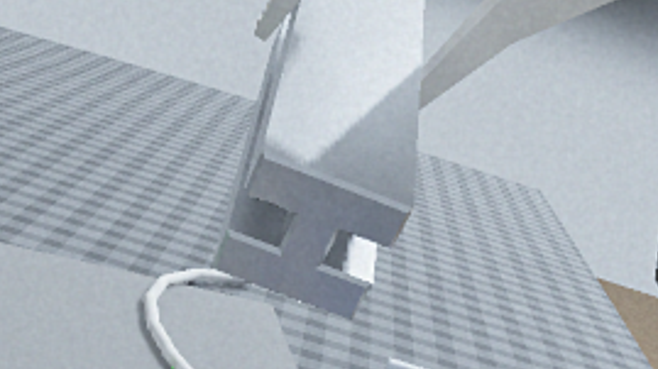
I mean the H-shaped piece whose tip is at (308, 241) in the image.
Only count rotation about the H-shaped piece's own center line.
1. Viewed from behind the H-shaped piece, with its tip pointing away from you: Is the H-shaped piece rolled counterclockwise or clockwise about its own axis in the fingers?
Clockwise
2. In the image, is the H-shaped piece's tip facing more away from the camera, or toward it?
Toward
